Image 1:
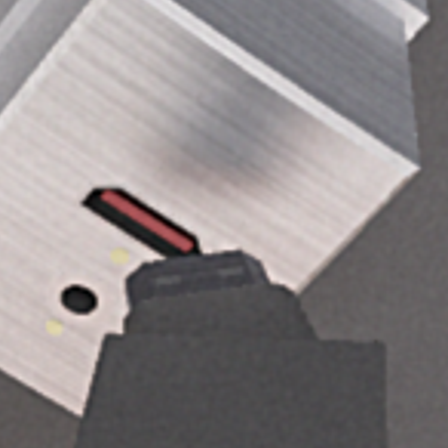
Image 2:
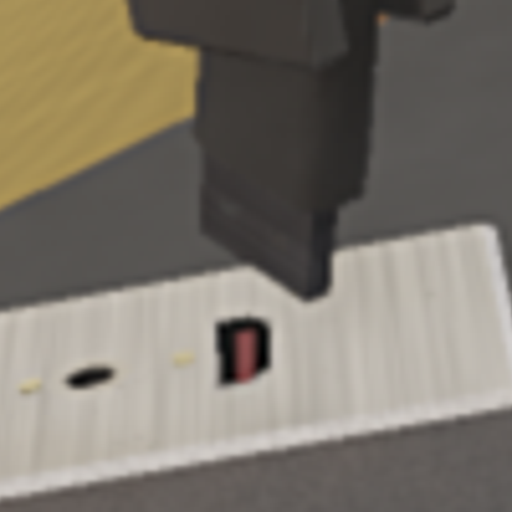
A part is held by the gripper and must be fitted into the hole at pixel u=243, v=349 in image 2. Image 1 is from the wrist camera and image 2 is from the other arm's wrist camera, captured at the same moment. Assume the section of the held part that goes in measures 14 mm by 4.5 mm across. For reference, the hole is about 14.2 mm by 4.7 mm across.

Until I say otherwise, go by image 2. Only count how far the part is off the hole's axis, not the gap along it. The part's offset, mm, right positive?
4 mm

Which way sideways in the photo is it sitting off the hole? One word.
right

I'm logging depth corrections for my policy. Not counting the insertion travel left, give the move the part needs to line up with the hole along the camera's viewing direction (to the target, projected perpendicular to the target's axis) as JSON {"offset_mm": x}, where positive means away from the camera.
{"offset_mm": 4}

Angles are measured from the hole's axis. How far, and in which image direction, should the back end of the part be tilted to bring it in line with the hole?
13° to the left

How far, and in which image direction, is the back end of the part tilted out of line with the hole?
13° to the right

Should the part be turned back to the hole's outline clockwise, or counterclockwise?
clockwise

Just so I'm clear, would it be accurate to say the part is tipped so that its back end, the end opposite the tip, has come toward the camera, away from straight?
Yes

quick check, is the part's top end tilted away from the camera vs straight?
no

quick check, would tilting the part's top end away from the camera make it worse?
no
